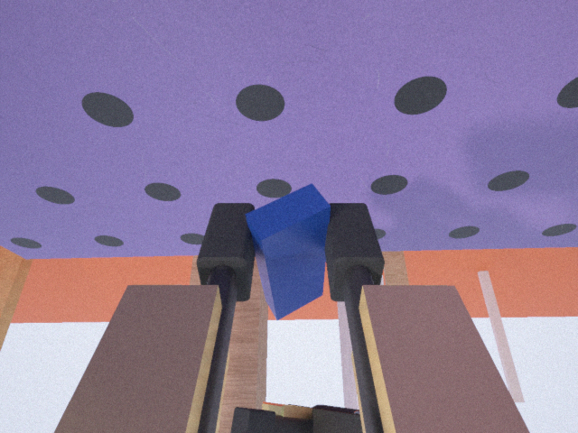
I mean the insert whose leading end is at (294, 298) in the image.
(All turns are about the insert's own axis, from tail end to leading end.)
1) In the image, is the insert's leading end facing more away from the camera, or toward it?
Away
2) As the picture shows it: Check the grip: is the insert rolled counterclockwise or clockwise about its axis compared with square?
Counterclockwise
